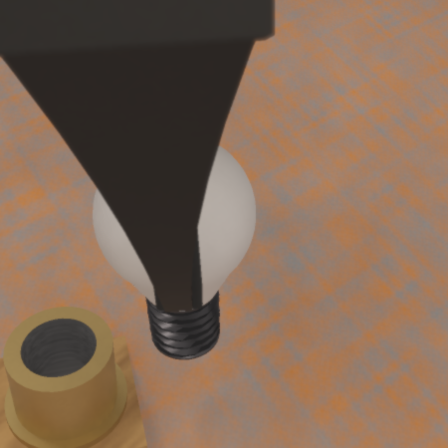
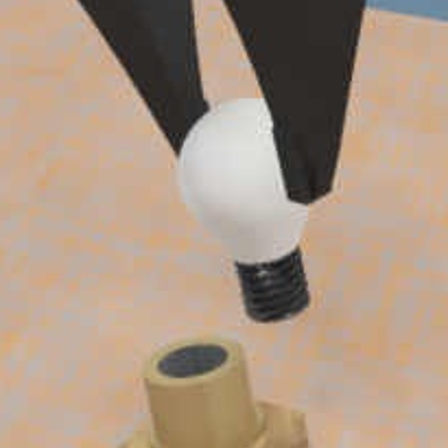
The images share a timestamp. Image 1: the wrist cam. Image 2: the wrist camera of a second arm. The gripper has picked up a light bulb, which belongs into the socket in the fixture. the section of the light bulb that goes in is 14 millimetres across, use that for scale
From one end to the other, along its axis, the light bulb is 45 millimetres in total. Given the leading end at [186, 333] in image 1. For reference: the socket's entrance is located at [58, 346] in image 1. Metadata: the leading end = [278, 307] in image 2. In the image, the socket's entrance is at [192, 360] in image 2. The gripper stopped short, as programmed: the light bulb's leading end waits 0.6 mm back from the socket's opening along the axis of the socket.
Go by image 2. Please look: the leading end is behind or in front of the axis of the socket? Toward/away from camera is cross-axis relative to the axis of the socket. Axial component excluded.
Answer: behind
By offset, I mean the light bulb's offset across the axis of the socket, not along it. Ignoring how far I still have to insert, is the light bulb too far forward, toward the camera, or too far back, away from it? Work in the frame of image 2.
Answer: It's too far back.
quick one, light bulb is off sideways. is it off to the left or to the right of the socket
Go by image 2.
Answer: to the right
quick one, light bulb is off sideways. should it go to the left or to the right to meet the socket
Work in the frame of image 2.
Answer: to the left
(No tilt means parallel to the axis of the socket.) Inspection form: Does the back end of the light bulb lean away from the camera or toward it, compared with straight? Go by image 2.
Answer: The back end leans 2.3° toward the camera.
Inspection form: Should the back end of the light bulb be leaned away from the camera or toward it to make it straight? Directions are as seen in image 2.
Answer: The back end should be leaned 2.3° away from the camera.
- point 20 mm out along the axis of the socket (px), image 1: [46, 271]
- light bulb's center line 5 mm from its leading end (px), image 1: [184, 316]
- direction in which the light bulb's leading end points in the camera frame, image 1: [0.05, 0.81, 0.58]
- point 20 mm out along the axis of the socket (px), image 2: [174, 269]
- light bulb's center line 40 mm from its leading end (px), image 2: [238, 126]
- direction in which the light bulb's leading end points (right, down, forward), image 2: [0.28, 0.80, 0.53]
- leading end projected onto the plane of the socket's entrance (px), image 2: [278, 309]
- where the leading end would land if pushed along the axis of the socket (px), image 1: [186, 335]
